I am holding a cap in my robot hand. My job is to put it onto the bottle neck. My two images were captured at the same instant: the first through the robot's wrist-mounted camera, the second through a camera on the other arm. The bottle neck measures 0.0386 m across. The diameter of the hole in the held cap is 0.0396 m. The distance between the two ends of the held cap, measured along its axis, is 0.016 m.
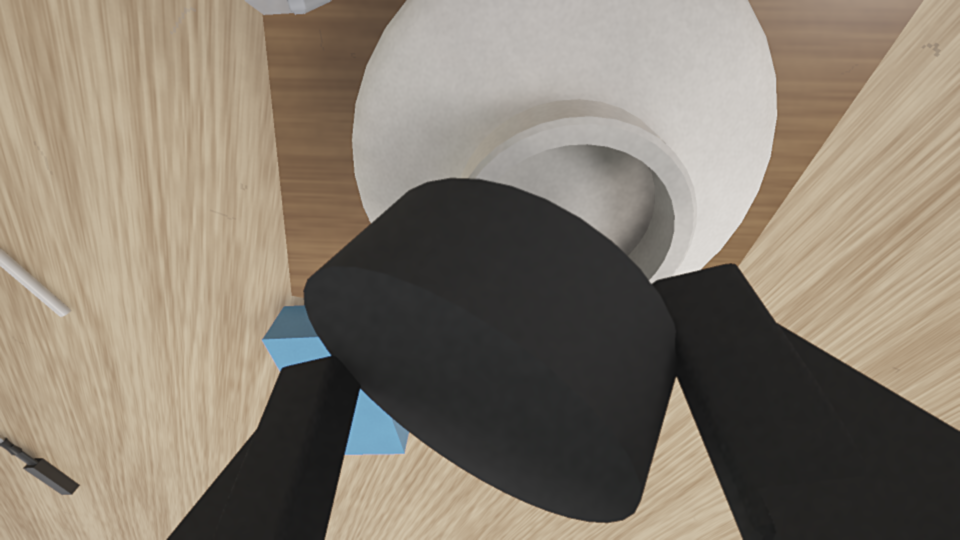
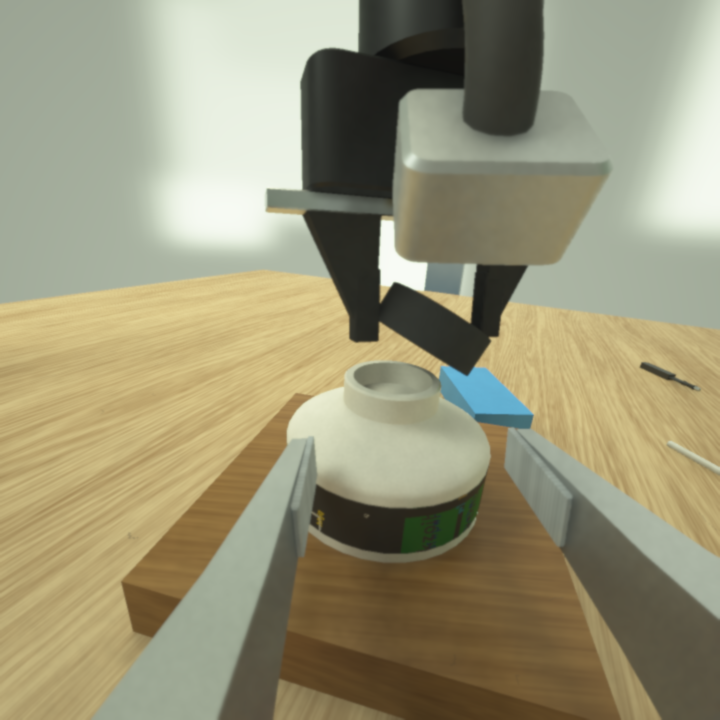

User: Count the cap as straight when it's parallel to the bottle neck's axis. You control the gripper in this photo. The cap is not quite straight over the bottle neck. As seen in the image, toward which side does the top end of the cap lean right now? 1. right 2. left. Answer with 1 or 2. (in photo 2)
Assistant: 1
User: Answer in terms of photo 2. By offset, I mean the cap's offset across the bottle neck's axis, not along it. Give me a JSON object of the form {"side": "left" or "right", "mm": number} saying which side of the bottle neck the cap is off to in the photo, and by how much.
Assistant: {"side": "right", "mm": 9}
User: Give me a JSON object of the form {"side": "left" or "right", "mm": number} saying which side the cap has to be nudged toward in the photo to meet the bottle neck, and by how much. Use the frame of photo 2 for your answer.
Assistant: {"side": "left", "mm": 9}
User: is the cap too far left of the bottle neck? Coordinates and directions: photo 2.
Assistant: no
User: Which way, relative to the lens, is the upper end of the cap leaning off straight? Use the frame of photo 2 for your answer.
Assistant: Away from the lens
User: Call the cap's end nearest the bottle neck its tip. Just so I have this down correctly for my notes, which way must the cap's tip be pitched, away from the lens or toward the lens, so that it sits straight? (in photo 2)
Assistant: Away
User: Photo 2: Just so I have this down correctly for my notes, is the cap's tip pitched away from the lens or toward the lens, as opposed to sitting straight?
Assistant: Toward
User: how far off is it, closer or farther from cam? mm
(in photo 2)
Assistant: farther, 6 mm
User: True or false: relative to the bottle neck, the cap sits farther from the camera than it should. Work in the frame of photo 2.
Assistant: True
